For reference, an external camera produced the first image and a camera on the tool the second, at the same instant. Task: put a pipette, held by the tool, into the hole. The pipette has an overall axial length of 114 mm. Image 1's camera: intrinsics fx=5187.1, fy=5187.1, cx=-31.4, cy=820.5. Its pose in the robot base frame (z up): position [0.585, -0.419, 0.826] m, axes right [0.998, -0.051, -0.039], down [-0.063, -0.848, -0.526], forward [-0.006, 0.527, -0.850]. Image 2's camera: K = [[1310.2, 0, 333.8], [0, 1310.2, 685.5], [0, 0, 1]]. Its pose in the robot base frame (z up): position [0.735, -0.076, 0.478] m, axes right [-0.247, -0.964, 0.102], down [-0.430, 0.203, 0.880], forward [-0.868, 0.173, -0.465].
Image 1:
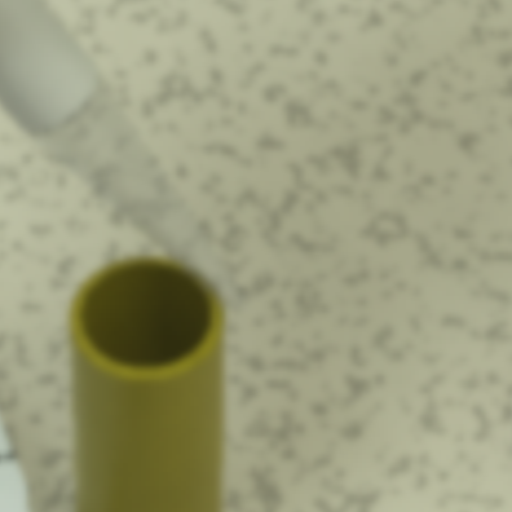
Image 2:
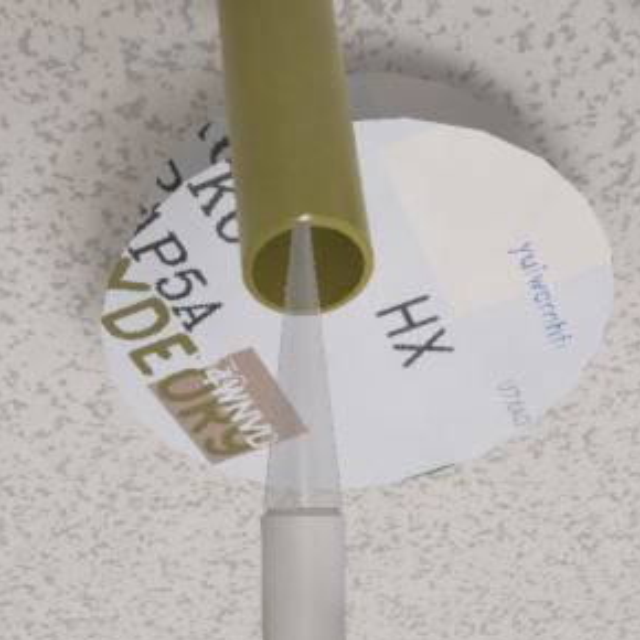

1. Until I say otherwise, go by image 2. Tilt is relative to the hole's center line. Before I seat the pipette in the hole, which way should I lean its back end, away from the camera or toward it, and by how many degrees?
Toward the camera, by 35 degrees.

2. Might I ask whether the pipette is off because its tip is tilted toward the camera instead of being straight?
Yes

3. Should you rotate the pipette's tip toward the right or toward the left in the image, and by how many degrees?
Toward the left, 7°

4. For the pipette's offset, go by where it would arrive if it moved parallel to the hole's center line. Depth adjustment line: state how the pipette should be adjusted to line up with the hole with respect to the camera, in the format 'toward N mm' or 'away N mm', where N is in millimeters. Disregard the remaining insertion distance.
away 10.8 mm

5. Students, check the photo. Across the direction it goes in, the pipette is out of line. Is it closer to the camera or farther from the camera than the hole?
Closer
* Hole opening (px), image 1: [146, 315]
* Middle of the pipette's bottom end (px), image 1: [240, 305]
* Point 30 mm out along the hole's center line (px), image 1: [143, 150]
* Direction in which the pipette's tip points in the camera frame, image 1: [0.58, 0.58, 0.57]
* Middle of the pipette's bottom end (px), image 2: [301, 224]
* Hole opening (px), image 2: [308, 269]
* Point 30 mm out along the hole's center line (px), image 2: [330, 446]
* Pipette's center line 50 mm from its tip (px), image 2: [303, 617]
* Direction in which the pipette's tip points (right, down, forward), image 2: [0.00, -0.99, -0.13]
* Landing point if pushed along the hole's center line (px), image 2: [299, 207]
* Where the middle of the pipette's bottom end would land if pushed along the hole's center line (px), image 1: [239, 321]
